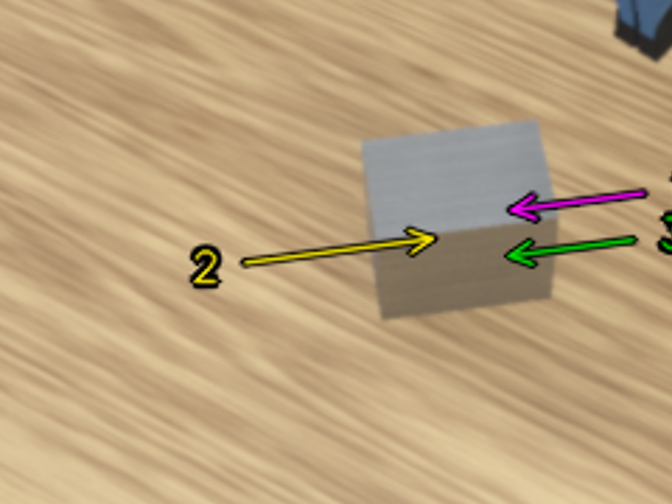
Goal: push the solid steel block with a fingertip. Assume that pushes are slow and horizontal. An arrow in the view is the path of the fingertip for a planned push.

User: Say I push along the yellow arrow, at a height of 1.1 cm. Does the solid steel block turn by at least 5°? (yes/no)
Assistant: no
